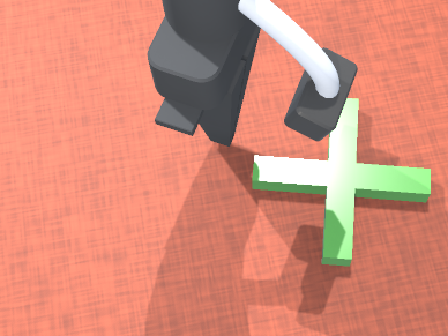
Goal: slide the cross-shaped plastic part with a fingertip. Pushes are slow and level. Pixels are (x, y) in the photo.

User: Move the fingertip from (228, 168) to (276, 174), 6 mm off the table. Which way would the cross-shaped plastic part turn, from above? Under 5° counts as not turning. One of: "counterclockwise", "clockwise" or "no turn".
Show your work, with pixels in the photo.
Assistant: In the photo, it goes mostly right.
The center of mass is at (340, 179).
The push's line passes through the center of mass.
Pushing right, through the center of mass, slides it with almost no turn.
Answer: no turn
